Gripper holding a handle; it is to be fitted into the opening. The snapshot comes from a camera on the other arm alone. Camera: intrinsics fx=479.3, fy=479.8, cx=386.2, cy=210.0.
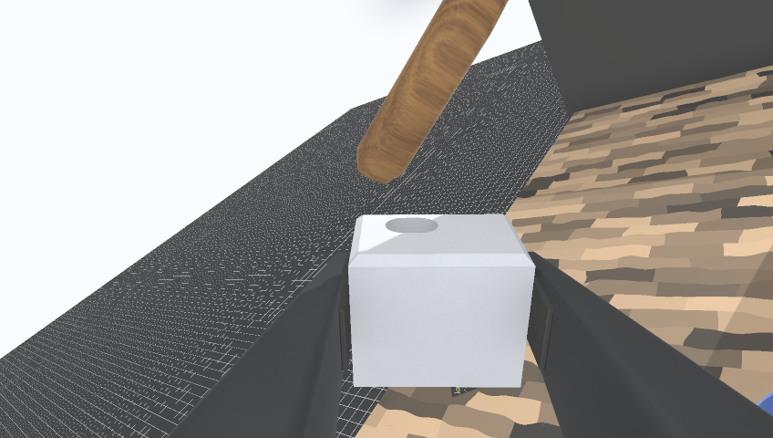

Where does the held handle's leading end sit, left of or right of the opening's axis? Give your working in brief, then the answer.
Leading end at (371, 175), opening at (411, 225)
Gap along the axis ≈ 16.2 mm
Pushed straight in, it lands at (372, 241)
Its miss has a component of 38.8 px left
Scale that way ≈ 4.07 px/mm
Offset = 38.8 / 4.07 = 9.5 mm
Answer: Left
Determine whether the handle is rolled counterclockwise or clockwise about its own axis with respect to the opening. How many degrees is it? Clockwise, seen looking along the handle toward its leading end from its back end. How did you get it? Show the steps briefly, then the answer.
Across its leading end, its midline runs from (358, 170) to (384, 181)
Matched to the opening, that would run from (357, 167) to (385, 184)
So it's rolled about 26° counterclockwise
Answer: Counterclockwise, 26 degrees
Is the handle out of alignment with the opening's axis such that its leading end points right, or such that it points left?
Left
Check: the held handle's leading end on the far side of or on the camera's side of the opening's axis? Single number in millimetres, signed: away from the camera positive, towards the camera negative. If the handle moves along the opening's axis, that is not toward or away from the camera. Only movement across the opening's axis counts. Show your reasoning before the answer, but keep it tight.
Leading end at (371, 175), opening at (411, 225)
Gap along the axis ≈ 16.2 mm
Pushed straight in, it lands at (372, 241)
Its miss has a component of 15.9 px towards the camera
Scale that way ≈ 1.73 px/mm
Offset = 15.9 / 1.73 = 9.2 mm
Answer: -9.2
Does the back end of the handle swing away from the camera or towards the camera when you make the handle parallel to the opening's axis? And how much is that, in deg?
Towards, 3 degrees
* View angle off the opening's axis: 66 degrees
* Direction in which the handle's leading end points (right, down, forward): [-0.51, 0.81, 0.30]
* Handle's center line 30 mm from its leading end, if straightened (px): (368, 33)
